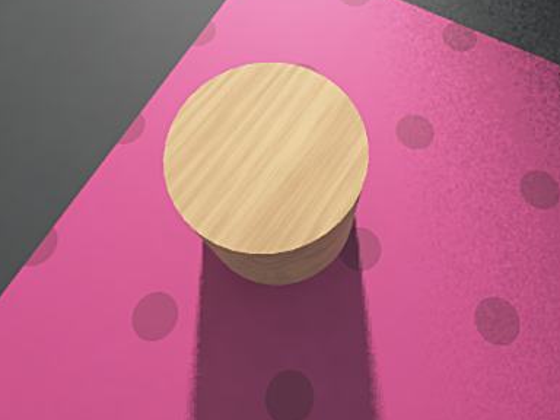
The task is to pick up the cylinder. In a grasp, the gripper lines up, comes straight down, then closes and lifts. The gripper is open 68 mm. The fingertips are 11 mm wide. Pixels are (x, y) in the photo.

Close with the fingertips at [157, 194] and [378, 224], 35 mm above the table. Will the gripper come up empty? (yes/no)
no
